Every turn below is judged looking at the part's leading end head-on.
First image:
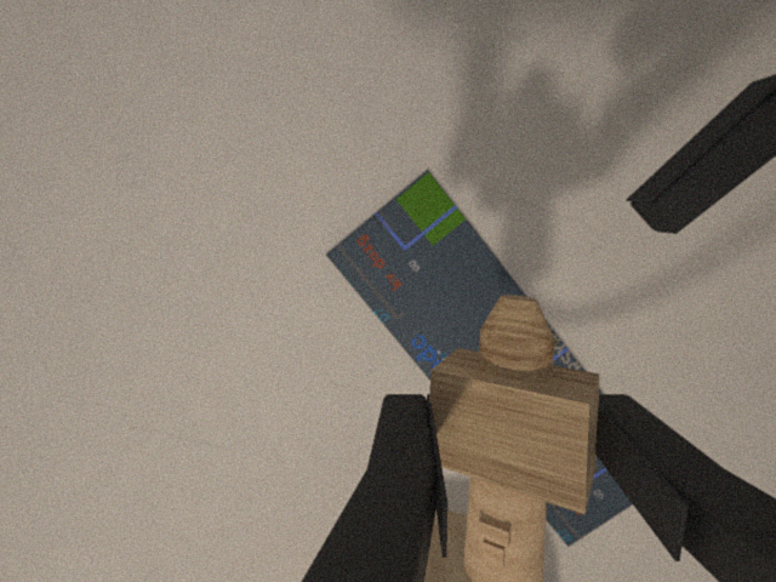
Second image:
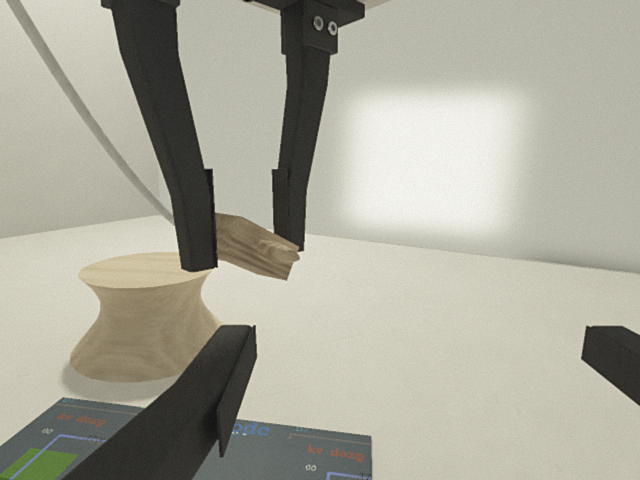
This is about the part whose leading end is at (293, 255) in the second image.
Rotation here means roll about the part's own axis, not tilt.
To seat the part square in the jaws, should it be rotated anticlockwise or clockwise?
anticlockwise

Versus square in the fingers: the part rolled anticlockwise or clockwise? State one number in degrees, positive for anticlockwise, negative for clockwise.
-29
